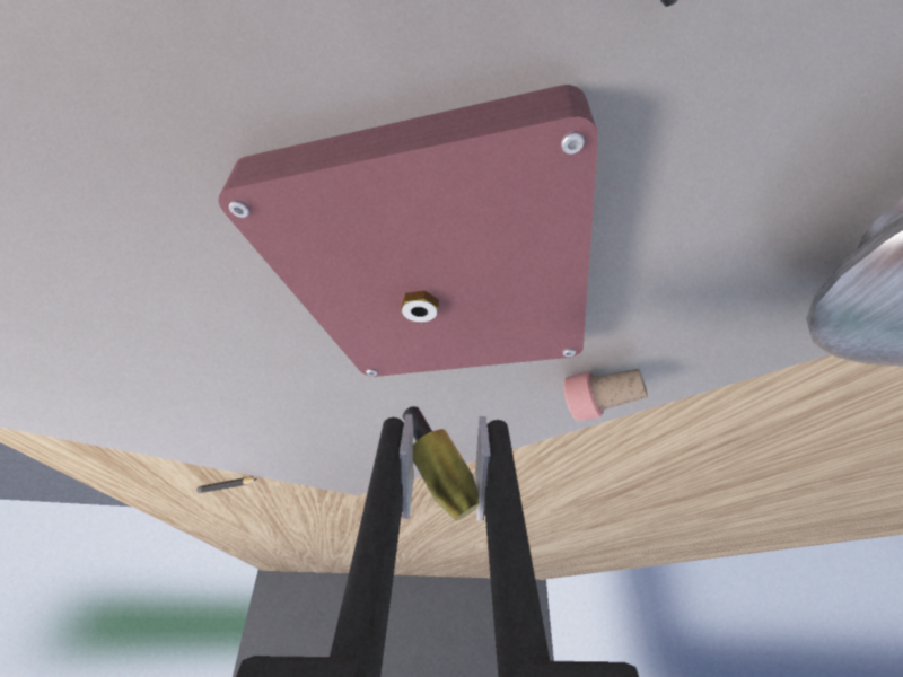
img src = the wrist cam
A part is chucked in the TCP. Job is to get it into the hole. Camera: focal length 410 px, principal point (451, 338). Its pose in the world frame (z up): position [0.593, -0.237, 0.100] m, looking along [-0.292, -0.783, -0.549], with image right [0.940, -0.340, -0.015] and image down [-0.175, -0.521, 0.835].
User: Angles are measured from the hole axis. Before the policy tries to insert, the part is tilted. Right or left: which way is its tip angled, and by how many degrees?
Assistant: Left, 31 degrees
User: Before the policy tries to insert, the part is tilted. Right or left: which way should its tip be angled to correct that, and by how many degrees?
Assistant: Right, 31 degrees
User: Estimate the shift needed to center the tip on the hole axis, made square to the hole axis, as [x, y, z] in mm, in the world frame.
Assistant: [1.2, 0.4, 0.0]
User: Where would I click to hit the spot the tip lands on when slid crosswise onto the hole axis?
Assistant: (412, 409)
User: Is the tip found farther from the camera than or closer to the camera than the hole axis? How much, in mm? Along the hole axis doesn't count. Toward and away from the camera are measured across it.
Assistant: Farther, 0.9 mm
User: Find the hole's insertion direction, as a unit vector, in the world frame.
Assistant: [0.00, 0.00, -1.00]
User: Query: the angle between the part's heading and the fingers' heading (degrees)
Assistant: 41 deg
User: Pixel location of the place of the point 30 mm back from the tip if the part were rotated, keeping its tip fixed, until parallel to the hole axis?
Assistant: (400, 522)
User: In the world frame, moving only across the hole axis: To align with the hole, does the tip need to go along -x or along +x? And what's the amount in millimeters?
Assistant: +x, 1.2 mm
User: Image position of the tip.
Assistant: (409, 410)
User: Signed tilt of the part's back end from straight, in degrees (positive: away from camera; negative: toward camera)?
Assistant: -5°
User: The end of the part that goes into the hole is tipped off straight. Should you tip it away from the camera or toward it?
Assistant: toward
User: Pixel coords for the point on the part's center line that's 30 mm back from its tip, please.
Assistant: (463, 504)
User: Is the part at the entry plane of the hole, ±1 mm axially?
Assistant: No
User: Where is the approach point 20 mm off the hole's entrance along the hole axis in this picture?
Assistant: (415, 363)
